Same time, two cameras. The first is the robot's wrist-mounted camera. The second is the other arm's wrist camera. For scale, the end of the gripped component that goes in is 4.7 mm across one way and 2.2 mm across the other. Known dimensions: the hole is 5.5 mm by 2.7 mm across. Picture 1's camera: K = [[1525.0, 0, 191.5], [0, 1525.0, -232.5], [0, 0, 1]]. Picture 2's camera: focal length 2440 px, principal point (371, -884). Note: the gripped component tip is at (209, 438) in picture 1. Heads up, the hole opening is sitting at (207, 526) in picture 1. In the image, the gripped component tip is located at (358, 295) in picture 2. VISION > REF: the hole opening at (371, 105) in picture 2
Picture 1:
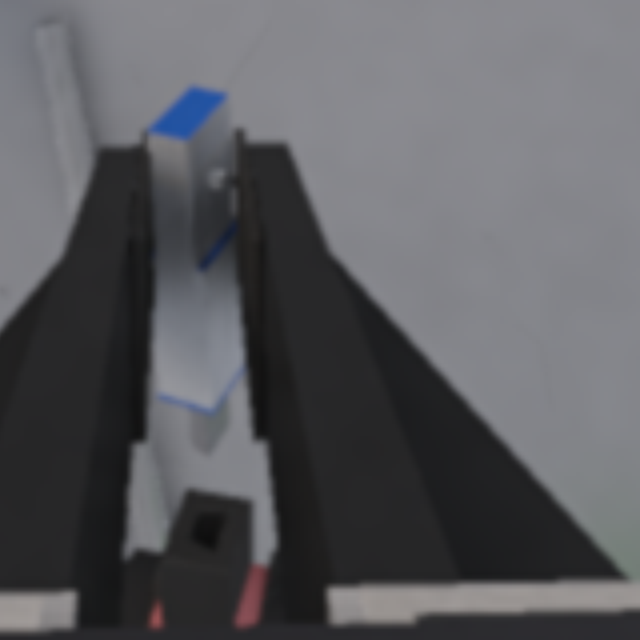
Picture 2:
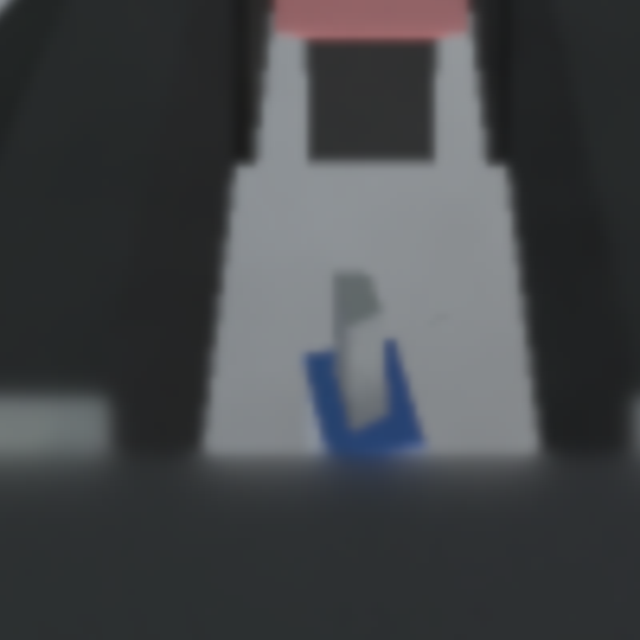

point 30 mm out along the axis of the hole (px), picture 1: (202, 256)
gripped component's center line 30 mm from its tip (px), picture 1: (191, 158)
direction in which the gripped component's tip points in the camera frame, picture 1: [0.05, 0.95, 0.30]
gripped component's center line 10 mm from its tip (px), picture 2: (364, 443)
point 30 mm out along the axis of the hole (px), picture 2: (371, 534)
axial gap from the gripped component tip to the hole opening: 11.5 mm
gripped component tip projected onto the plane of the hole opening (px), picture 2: (358, 123)
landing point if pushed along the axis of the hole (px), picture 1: (210, 539)
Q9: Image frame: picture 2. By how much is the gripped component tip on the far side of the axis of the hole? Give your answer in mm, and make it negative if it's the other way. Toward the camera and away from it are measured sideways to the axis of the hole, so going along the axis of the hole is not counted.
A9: -1.5
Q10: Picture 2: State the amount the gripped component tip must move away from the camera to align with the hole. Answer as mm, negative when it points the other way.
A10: 1.5
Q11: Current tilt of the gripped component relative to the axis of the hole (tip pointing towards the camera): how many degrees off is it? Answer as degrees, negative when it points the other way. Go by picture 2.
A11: -2
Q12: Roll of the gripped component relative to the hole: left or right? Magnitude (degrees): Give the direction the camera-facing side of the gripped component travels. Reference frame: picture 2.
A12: right, 12°
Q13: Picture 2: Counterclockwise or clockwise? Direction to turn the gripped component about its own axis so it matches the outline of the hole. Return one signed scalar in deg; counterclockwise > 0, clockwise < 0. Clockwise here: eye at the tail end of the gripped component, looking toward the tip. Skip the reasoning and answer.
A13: 12
